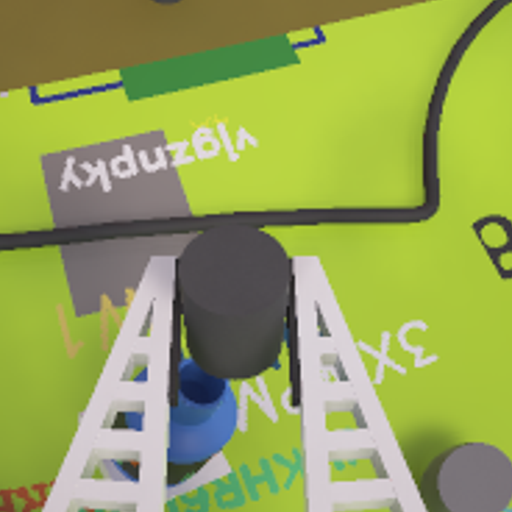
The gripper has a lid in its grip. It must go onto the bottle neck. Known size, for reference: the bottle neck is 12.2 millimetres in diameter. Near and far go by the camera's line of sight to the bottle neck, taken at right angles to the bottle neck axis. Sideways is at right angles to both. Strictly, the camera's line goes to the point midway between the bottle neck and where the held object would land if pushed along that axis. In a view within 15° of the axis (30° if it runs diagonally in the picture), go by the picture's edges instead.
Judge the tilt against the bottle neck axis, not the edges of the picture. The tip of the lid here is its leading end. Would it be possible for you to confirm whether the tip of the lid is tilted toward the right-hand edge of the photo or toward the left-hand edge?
It is tilted toward the right-hand edge.

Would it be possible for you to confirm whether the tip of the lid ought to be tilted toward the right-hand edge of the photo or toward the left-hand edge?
It ought to be tilted toward the left-hand edge.
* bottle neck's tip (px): [201, 382]
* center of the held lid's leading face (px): [234, 338]
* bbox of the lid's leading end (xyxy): [186, 299, 282, 380]
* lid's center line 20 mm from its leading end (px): [234, 279]
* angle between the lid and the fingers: 90.0°
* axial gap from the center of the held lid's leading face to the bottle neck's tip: 24.4 mm
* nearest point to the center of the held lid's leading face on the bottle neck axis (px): [234, 335]
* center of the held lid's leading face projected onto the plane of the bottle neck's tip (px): [201, 385]
